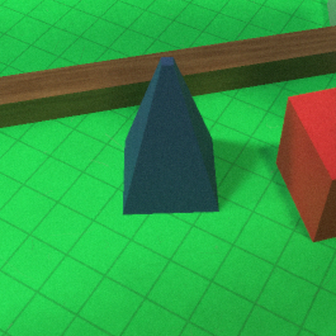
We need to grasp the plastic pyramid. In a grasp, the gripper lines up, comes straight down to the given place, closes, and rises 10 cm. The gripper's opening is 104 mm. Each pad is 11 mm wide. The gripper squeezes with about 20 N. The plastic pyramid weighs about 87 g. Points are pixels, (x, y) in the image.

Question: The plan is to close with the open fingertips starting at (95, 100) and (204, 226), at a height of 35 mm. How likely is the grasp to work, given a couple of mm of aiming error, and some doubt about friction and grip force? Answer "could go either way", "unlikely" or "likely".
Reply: unlikely
